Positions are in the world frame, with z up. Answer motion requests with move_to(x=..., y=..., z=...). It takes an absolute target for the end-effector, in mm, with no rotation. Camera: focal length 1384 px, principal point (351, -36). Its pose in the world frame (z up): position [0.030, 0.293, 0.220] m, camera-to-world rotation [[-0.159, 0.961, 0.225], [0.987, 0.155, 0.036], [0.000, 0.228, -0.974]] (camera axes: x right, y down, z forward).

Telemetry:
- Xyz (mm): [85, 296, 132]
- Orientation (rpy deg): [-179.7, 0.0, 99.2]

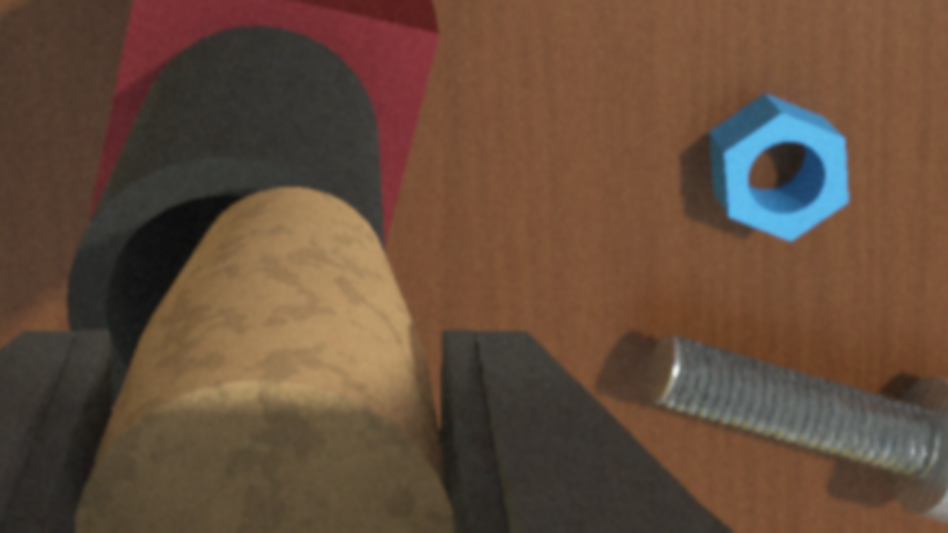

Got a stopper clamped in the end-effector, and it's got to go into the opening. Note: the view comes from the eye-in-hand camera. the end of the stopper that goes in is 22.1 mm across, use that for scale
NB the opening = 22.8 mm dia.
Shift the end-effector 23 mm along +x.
move_to(x=108, y=296, z=132)

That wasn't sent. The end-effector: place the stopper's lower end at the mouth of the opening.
move_to(x=93, y=291, z=125)
